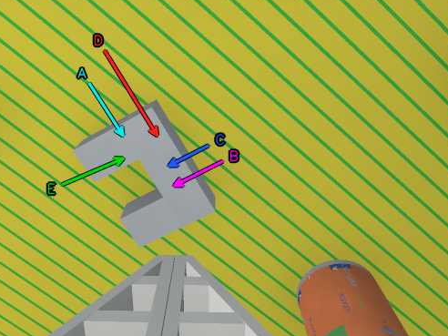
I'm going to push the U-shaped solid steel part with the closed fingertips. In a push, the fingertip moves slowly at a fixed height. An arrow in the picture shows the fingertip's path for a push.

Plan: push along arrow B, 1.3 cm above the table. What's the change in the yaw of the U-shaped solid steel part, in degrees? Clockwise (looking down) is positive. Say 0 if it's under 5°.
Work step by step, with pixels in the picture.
The push goes from [222, 161] to [174, 185].
In the picture, it goes mostly left.
The center of mass is at [152, 172].
The push's line passes below the center of mass.
Pushing left, below the center of mass, turns it clockwise.
Answer: 23
